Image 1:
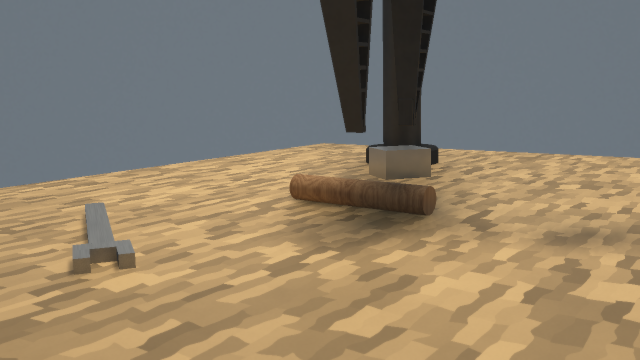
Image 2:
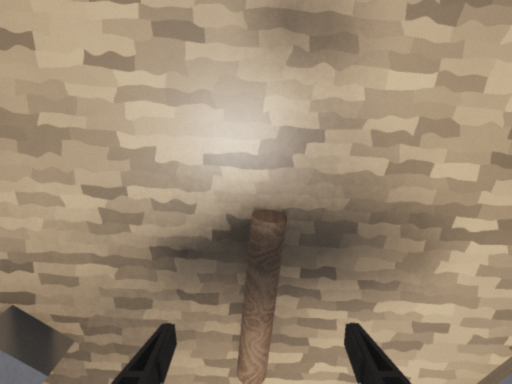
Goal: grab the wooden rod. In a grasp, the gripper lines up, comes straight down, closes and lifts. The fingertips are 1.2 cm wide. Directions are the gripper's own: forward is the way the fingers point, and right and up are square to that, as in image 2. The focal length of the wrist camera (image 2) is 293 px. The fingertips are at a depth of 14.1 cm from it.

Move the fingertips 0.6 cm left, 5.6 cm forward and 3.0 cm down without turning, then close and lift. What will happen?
It's held firmly, and lifts cleanly.

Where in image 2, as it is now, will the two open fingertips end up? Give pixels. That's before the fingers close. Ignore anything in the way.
[193, 307] and [309, 306]

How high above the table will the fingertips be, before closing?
0.6 cm

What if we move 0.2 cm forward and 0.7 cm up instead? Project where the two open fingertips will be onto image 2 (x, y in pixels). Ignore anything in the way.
[175, 319] and [344, 319]

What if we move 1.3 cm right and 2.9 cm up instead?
[198, 282] and [377, 281]

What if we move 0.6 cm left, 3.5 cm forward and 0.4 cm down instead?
[181, 294] and [316, 294]

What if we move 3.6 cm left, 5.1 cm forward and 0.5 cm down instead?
[142, 281] and [266, 280]
